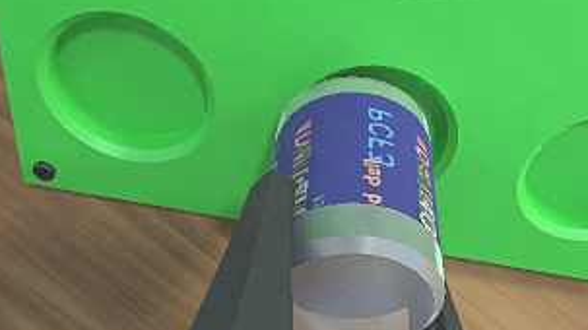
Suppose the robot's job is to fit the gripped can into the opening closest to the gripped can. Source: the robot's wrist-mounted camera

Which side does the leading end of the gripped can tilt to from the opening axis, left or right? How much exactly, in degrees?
left, 3°
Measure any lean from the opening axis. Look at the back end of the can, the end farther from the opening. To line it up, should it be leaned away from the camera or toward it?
Toward it
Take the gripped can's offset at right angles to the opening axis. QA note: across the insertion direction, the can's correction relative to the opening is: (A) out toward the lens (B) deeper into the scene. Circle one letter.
B
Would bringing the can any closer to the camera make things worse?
Yes
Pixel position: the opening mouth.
(372, 140)
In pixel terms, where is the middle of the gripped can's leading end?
(353, 134)
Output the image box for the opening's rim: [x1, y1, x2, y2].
[296, 74, 448, 196]
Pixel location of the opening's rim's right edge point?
(448, 144)
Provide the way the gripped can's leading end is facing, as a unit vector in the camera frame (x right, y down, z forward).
[0.00, -0.76, 0.65]
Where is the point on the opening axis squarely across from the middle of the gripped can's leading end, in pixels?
(372, 149)
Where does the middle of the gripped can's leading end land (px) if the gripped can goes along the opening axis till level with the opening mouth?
(353, 125)
